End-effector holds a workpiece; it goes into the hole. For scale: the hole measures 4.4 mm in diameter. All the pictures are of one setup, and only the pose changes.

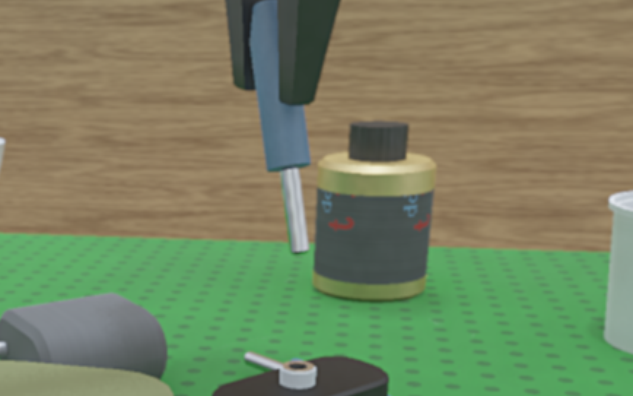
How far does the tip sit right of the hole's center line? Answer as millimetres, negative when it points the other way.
-0.6

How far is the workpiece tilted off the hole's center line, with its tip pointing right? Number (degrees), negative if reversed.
10

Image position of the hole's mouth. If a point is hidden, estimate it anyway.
[298, 366]

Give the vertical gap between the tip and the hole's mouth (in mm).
25.9 mm

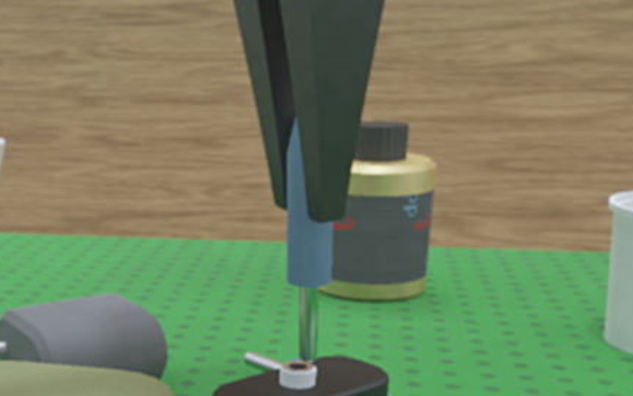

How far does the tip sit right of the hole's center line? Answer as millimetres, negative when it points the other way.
2.1

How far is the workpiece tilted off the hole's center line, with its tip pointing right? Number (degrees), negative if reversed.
2

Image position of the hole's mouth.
[298, 366]

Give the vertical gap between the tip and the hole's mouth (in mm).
2.1 mm

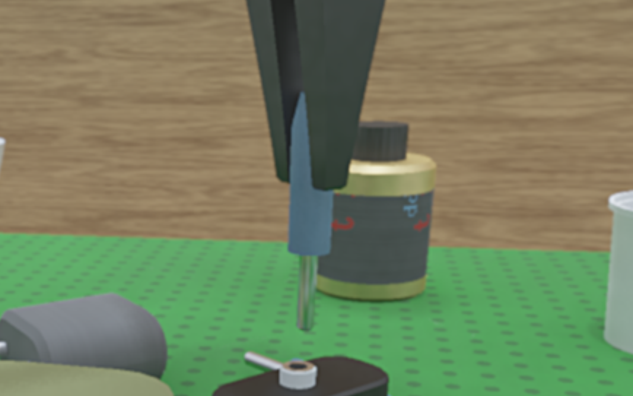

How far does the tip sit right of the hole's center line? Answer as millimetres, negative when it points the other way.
1.2

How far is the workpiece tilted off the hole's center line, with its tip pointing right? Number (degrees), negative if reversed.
0

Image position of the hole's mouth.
[298, 366]

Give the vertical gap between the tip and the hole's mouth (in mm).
6.0 mm

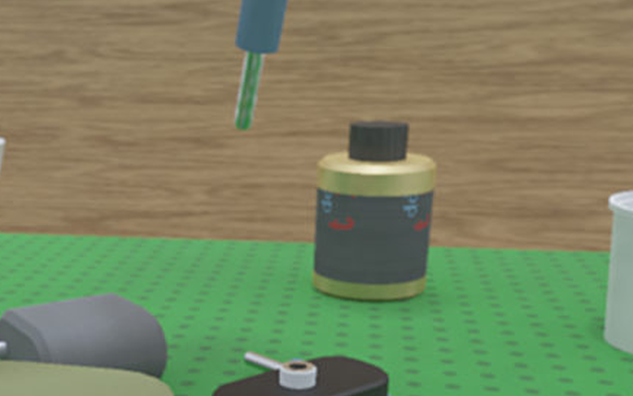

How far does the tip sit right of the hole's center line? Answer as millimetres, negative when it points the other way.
-13.8

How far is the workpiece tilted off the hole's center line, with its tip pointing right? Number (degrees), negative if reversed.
-9

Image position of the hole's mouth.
[298, 366]

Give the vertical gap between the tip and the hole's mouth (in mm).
49.5 mm

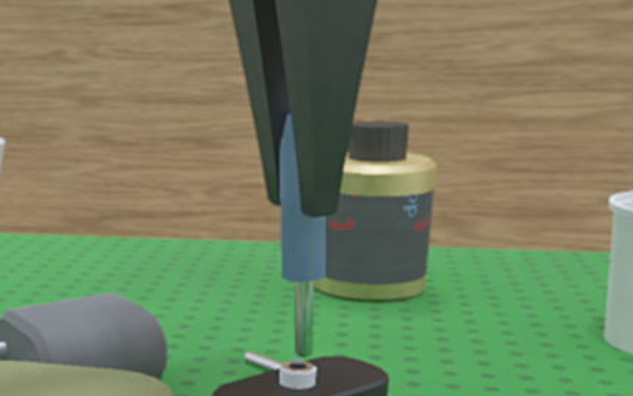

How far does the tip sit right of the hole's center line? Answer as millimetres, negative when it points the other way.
1.1

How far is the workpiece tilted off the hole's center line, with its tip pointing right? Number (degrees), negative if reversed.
3

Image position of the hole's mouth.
[298, 366]

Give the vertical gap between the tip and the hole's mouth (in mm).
2.4 mm

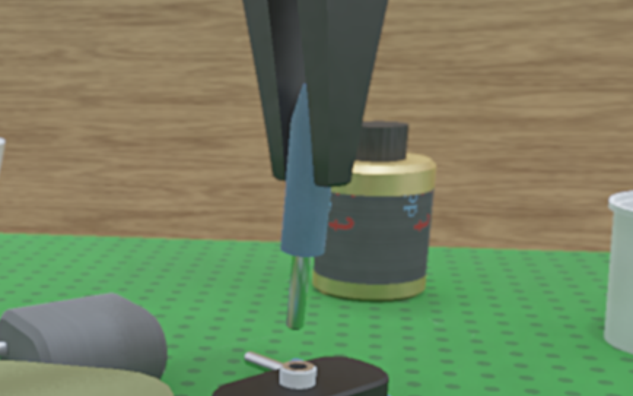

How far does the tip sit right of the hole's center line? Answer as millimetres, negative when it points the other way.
-1.1

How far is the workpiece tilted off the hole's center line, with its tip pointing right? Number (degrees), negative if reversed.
-3

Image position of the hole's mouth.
[298, 366]

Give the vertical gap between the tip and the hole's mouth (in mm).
8.5 mm

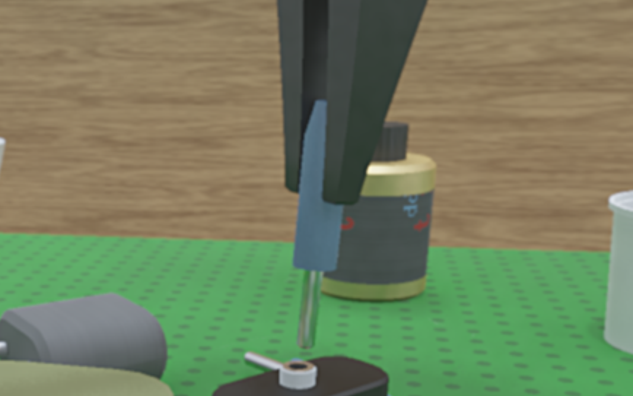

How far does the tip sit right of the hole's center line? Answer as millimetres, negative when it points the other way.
1.4

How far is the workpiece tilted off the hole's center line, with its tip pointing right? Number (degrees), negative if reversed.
-3

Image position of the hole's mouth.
[298, 366]

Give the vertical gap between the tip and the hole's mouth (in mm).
4.8 mm
